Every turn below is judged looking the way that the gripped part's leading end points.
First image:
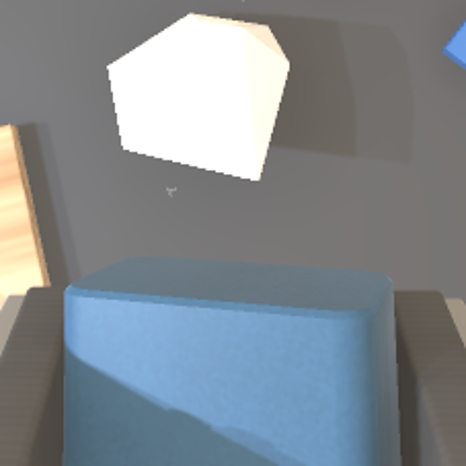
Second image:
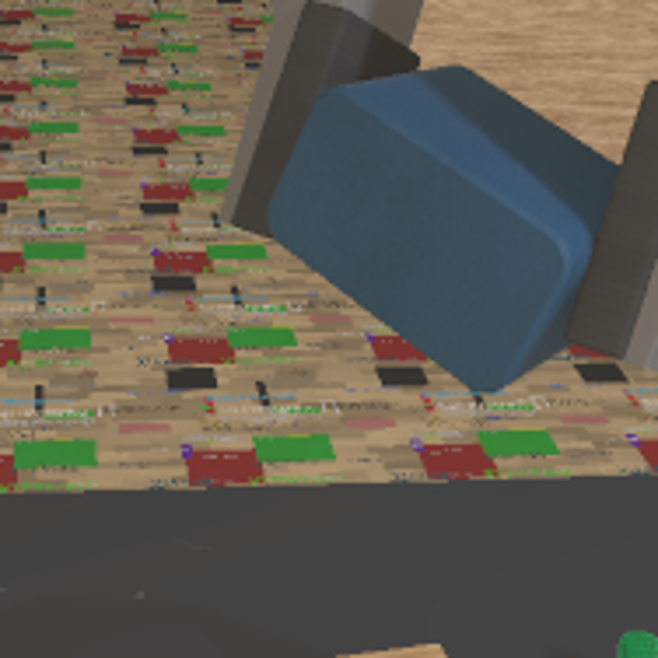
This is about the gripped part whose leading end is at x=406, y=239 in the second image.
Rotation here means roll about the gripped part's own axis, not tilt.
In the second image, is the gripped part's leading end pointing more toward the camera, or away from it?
Toward

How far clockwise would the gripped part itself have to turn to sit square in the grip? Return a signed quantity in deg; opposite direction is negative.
+18
